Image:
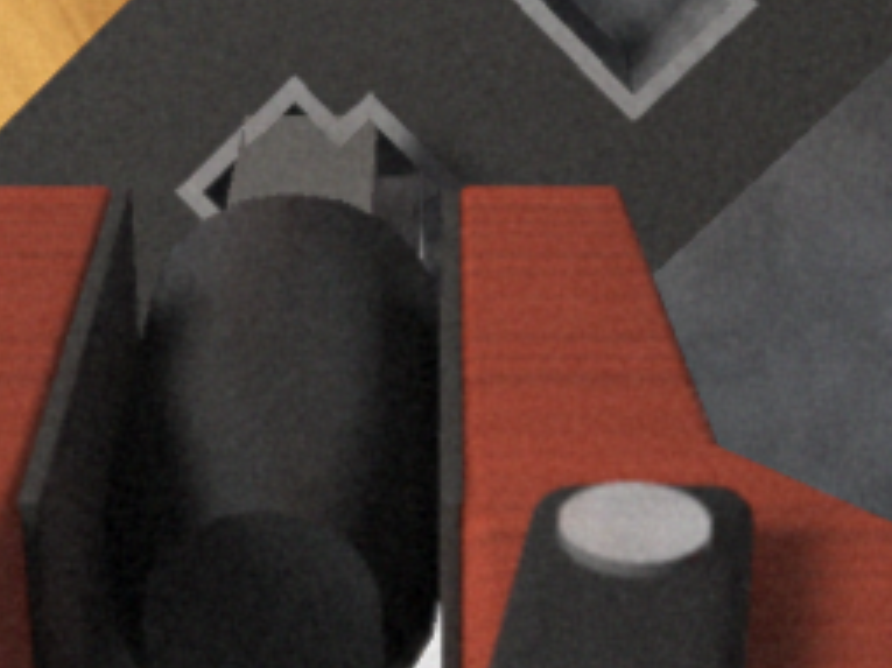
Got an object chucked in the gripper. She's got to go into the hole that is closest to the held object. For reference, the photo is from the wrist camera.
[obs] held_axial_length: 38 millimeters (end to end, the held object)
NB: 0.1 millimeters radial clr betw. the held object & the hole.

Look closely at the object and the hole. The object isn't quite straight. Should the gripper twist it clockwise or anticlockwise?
anticlockwise
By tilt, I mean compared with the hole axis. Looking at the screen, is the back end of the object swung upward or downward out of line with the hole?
downward
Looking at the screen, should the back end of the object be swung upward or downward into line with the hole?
upward
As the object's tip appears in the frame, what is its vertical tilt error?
Tip tilted up
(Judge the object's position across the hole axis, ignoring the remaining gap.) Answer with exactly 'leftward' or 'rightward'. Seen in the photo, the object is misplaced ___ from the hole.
leftward
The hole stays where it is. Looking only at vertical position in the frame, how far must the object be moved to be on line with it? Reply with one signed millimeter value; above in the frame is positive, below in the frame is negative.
-0.8 mm
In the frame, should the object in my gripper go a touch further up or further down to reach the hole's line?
down
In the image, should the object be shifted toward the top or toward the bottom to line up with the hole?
Toward the bottom
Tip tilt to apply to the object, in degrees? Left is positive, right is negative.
-3°
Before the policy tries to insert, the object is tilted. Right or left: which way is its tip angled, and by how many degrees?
Left, 3 degrees
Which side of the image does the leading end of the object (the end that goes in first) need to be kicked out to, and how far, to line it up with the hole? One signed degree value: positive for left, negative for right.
-3°
